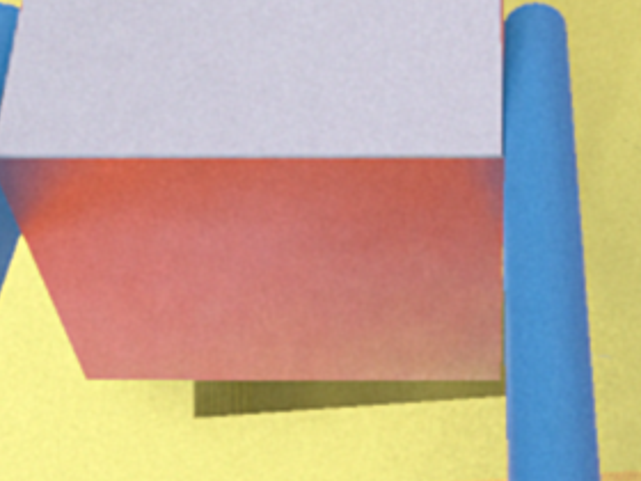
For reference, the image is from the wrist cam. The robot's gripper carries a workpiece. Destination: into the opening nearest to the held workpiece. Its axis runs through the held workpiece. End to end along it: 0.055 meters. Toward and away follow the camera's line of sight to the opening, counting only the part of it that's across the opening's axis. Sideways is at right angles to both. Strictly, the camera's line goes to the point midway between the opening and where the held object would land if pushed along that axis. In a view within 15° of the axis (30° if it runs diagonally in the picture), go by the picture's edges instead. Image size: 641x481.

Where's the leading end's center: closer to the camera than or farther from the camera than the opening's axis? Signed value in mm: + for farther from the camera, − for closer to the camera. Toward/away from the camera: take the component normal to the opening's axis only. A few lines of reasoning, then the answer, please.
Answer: Leading end at (301, 268), opening at (376, 281)
Gap along the axis ≈ 13.6 mm
Pushed straight in, it lands at (333, 286)
Its miss has a component of 34.1 px farther from the camera
Scale that way ≈ 6.2 px/mm
Offset = 34.1 / 6.2 = 5.5 mm
Answer: 5.5
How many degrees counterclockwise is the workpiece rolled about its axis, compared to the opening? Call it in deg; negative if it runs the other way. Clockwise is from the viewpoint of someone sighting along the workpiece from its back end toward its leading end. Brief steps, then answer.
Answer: Across its leading end, its midline runs from (103, 268) to (499, 268)
Matched to the opening, that would run from (103, 268) to (499, 269)
So it's rolled about 0°
Answer: 0
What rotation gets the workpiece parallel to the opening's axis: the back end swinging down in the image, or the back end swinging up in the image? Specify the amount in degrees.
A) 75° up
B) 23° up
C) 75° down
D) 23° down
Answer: D
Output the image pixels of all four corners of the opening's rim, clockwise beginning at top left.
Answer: (198, 182), (560, 143), (573, 391), (193, 418)
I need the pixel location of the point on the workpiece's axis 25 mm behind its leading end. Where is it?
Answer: (284, 173)
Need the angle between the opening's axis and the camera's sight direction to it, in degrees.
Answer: 21
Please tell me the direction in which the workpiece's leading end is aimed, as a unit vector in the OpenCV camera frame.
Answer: [0.00, 0.59, 0.81]
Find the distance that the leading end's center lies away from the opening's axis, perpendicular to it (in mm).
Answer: 6.7
